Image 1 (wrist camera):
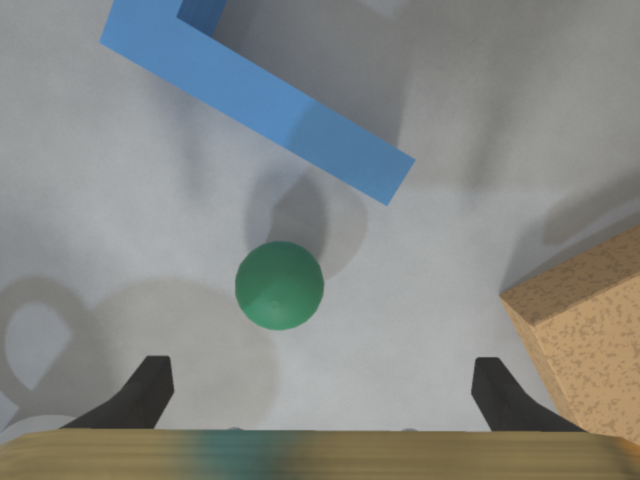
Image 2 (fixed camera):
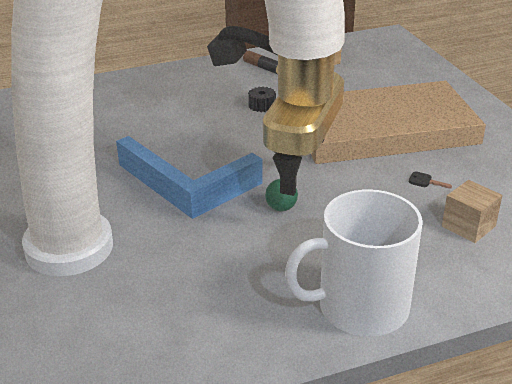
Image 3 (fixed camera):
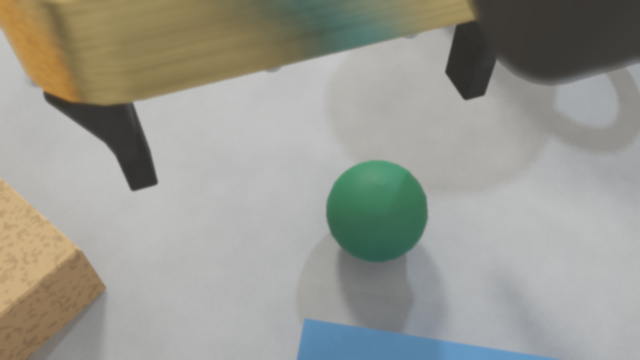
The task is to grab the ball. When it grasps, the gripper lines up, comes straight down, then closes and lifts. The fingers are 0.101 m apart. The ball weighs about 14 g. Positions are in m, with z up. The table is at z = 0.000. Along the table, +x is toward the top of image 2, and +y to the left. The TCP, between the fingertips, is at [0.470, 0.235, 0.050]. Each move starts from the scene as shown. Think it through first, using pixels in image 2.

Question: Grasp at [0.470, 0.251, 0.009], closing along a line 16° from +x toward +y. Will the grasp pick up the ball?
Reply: Open fingertips: [274, 172] and [302, 222]
Their height above the table: 0.009 m
Way in: clear.
The fingers overlap it by 0.026 m from their tips.
Width at the pads: 0.034 m
Once gripped, the pads press on it about 20° from head-on.
Weight: about 14 g
Center of mass: [281, 195], 0.010 m horizontally from the middle of where it's gripped
The pads can hold that.
Answer: Yes.

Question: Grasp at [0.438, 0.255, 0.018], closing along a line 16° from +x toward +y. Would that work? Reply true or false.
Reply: Open fingertips: [271, 181] and [299, 234]
Their height above the table: 0.018 m
Way in: clear.
The fingers overlap it by 0.018 m from their tips.
Width at the pads: 0.035 m
Once gripped, the pads press on it head-on.
Weight: about 14 g
Center of mass: [281, 195], 0.003 m horizontally from the middle of where it's gripped
The pads can hold that.
Answer: true
